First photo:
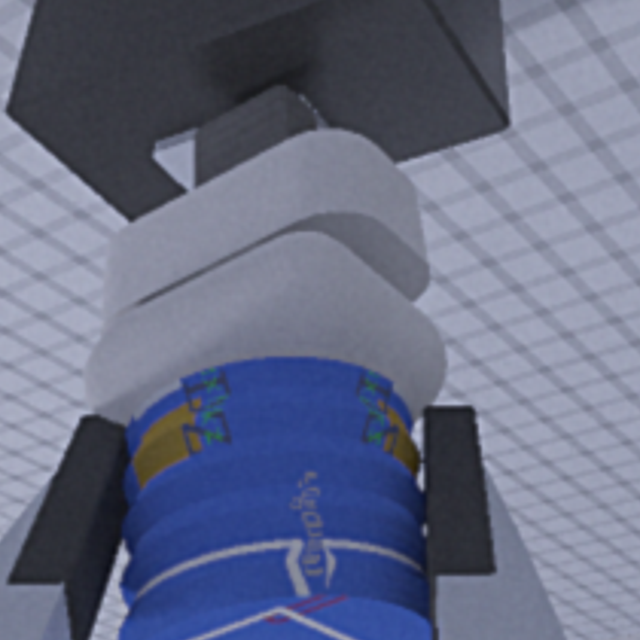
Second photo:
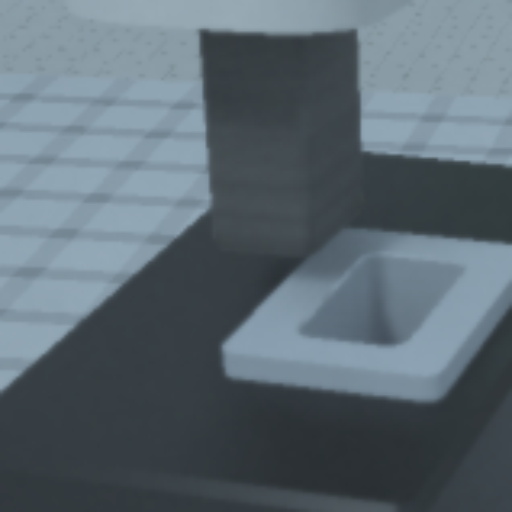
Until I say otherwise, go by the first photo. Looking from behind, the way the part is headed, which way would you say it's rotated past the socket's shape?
Counterclockwise.
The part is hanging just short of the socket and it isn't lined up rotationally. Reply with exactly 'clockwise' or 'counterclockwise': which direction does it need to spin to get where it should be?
clockwise
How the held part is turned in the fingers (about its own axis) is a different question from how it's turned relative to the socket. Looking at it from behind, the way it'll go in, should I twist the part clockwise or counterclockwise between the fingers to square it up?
clockwise
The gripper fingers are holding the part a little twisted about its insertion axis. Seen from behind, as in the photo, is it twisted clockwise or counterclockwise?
Counterclockwise
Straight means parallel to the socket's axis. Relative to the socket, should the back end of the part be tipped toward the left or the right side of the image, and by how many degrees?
Toward the left side, 6 degrees
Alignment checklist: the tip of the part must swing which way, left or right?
right
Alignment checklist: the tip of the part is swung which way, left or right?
left
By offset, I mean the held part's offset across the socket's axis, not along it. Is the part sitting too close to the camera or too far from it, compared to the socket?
Too close
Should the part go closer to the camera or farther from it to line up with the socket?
Farther
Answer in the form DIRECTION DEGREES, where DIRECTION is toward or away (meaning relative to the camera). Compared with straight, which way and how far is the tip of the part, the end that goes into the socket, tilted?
away 4
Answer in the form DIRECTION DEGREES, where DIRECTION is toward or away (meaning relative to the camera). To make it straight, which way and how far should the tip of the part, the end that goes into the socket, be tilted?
toward 4
